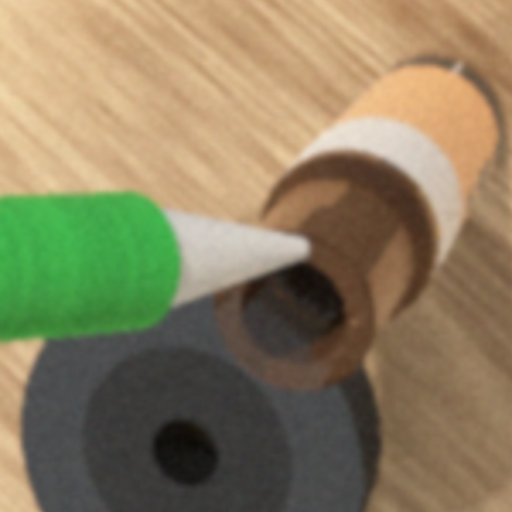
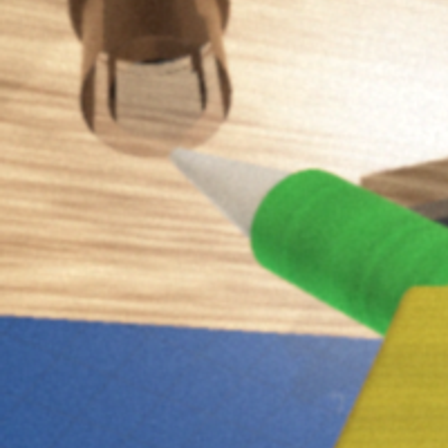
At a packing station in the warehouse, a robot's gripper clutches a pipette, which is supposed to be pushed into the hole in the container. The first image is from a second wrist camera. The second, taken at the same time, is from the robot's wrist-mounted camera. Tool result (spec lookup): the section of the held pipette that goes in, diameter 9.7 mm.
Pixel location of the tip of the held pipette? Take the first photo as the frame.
(301, 247)
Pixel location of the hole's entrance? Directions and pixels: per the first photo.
(292, 311)
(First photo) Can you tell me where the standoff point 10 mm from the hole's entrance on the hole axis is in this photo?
(270, 341)
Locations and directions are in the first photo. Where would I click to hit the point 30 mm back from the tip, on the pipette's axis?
(77, 263)
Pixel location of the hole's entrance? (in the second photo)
(158, 99)
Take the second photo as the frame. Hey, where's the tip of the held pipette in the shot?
(177, 156)
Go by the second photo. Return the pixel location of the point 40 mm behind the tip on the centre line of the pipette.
(401, 274)
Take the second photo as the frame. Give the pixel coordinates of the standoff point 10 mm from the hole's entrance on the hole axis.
(160, 138)
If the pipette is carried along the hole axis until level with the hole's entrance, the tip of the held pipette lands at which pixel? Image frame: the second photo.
(176, 149)
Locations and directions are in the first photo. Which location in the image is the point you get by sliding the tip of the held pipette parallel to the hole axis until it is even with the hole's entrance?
(304, 243)
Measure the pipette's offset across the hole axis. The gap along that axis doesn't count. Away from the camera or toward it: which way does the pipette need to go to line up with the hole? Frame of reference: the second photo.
toward
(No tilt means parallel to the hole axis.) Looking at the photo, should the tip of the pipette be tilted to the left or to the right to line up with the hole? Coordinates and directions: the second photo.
To the right.
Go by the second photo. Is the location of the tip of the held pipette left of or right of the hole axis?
right
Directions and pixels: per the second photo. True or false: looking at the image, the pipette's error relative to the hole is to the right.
True
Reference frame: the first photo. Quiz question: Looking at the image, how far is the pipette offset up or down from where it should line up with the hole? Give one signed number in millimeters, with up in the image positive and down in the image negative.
+6.8 mm
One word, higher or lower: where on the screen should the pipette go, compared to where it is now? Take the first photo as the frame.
lower
